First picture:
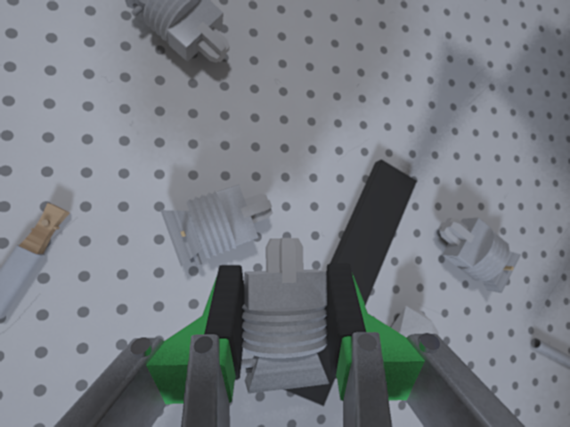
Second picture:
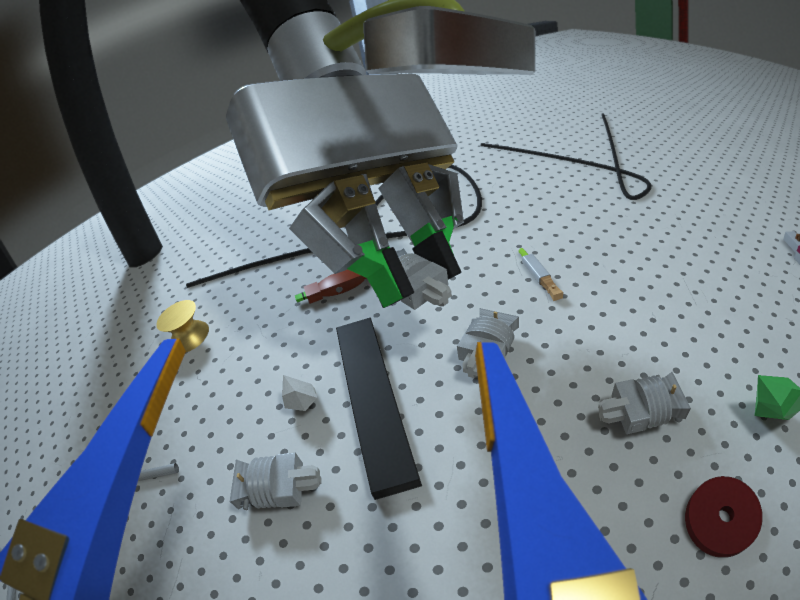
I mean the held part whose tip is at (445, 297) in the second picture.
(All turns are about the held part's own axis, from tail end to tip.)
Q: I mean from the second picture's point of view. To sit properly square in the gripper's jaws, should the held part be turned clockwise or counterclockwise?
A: clockwise
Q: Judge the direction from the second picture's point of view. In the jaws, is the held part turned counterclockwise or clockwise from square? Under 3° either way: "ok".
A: counterclockwise
